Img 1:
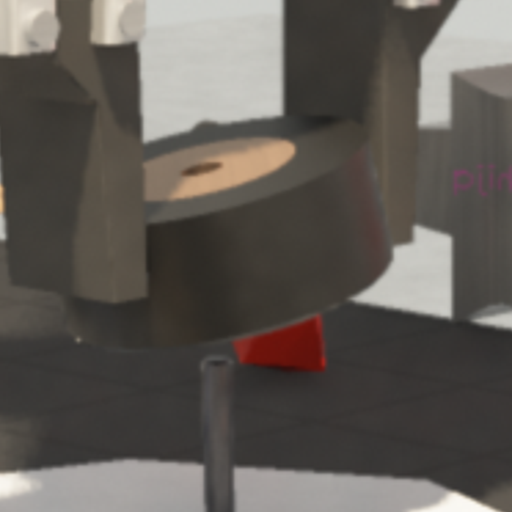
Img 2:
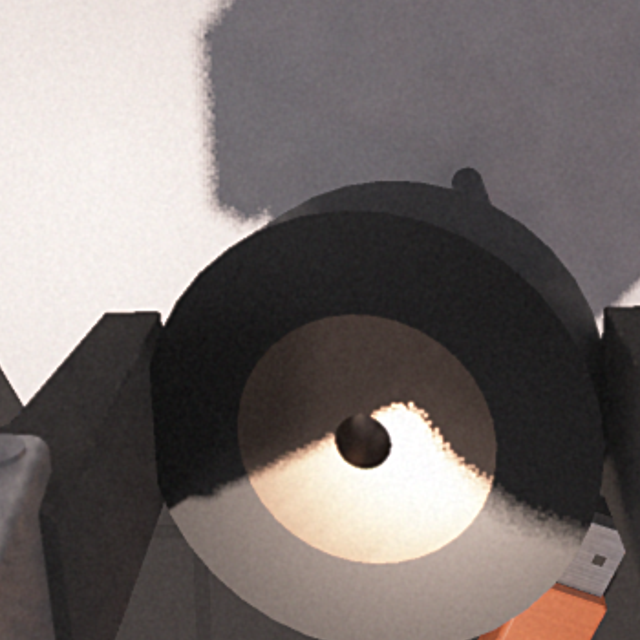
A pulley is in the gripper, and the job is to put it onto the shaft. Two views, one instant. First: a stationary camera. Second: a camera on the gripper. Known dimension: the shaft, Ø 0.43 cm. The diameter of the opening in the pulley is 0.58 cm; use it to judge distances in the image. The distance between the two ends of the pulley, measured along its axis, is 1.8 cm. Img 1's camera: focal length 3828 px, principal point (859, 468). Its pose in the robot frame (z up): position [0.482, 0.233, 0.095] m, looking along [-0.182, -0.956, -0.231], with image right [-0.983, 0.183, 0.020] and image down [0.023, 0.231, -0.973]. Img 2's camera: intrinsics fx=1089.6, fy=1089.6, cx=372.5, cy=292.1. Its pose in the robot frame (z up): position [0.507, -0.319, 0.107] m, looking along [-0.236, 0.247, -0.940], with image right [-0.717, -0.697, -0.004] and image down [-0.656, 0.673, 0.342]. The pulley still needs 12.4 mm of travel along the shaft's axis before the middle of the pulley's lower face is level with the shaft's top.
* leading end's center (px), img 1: (232, 292)
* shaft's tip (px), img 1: (216, 358)
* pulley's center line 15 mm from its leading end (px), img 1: (206, 188)
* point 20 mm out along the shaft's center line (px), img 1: (214, 217)
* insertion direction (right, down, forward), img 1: [-0.02, 0.97, 0.23]
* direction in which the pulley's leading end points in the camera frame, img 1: [0.17, 0.92, 0.36]
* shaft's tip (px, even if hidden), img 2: (483, 236)
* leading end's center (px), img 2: (400, 380)
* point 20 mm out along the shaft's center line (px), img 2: (502, 294)
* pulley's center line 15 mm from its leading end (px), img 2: (370, 431)
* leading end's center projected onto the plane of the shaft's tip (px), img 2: (398, 338)
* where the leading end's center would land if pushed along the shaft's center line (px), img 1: (234, 382)

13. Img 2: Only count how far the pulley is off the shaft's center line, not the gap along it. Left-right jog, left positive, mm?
-12 mm

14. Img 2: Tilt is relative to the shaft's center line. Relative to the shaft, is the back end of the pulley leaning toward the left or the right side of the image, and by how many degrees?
Toward the left side, 11.8 degrees

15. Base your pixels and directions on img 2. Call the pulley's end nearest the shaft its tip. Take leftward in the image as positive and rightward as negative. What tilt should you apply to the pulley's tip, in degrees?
11.8°

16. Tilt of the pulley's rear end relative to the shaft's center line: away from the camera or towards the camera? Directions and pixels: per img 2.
towards

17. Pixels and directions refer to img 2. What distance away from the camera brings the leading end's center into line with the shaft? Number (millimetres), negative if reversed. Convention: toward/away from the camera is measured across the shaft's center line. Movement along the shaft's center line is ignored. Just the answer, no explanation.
-11

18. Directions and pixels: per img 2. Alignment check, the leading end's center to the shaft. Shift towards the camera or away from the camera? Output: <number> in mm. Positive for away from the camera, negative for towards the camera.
-11

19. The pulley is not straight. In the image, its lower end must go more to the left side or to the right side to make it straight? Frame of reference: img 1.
left

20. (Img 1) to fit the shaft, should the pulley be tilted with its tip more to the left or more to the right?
left
